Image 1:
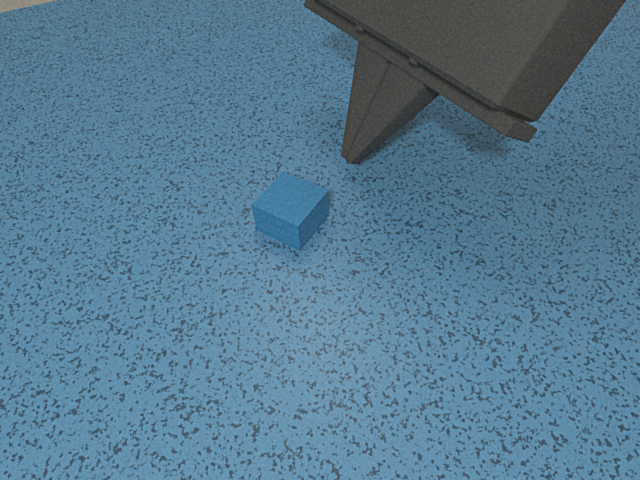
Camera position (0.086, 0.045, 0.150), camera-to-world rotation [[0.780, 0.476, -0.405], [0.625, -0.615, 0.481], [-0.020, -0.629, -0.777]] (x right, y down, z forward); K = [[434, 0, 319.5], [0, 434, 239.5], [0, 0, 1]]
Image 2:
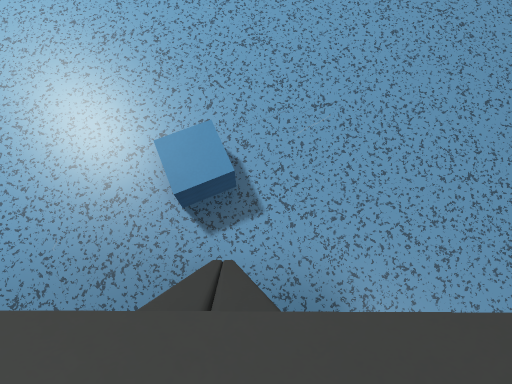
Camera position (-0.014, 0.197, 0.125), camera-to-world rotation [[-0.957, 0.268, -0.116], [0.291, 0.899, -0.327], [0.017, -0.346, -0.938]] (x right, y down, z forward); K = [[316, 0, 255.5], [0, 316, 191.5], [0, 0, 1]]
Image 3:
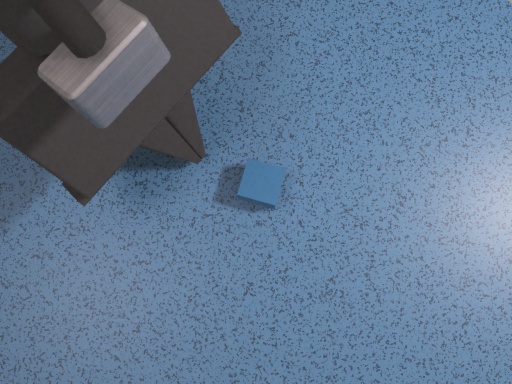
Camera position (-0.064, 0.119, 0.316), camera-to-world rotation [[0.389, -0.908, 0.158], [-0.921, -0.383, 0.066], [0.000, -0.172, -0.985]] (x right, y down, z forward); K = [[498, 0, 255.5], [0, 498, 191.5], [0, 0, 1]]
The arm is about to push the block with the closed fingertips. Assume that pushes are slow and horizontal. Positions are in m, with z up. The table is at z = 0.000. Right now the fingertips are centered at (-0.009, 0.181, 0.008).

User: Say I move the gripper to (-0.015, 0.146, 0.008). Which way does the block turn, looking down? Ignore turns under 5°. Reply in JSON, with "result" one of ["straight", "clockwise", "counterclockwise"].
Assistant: {"result": "counterclockwise"}
